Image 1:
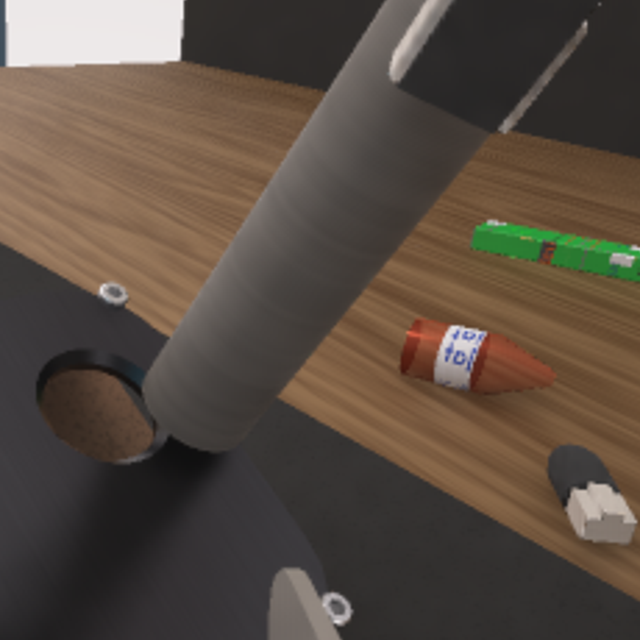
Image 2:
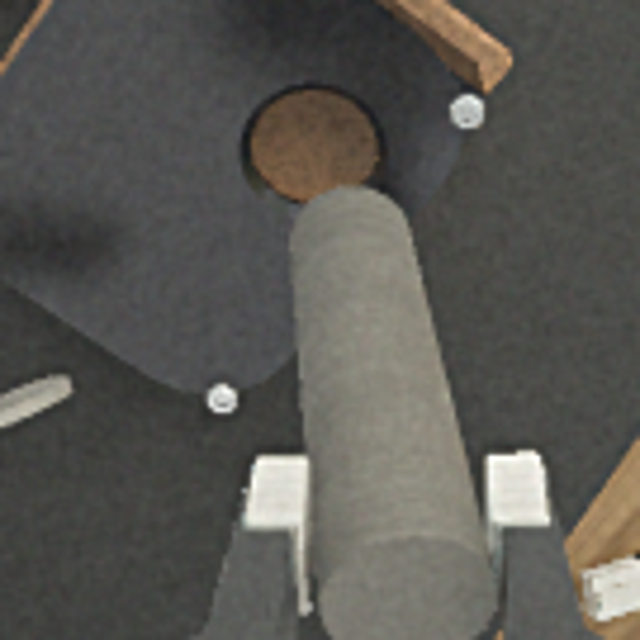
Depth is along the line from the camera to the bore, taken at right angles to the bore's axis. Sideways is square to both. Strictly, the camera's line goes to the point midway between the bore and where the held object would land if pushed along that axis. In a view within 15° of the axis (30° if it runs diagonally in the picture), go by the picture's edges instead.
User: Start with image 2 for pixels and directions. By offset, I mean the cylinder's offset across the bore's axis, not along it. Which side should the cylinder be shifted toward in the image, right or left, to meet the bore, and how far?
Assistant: Left, 7.6 mm

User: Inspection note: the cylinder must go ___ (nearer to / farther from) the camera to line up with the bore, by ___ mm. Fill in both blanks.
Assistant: Nearer to, 15.1 mm

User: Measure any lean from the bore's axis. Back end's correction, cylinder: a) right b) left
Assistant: b

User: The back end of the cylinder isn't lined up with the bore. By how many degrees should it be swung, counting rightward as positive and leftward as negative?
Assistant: -5.0°

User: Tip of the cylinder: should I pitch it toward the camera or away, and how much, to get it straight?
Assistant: Away, 1.7°

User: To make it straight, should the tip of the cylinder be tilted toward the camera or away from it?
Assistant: The tip should be tilted 1.7° away from the camera.
